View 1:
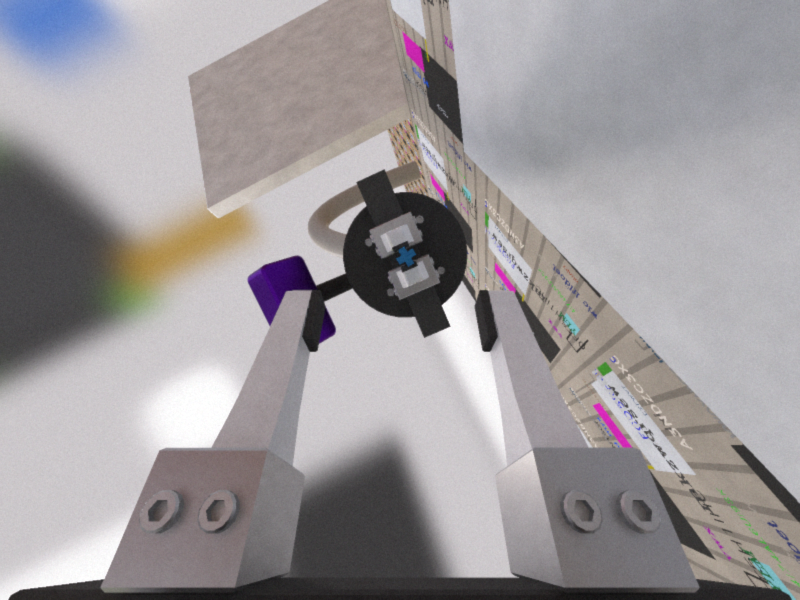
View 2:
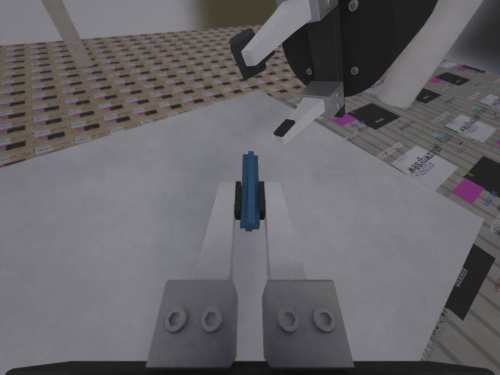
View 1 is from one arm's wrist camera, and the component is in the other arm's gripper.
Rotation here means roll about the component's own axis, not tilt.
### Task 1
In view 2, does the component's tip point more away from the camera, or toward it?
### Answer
Away

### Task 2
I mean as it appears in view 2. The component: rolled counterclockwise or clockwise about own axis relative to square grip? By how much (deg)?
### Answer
8 degrees clockwise

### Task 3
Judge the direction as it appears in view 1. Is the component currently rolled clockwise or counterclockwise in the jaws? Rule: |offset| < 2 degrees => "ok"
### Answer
Counterclockwise

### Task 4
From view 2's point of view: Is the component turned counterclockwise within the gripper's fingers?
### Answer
No
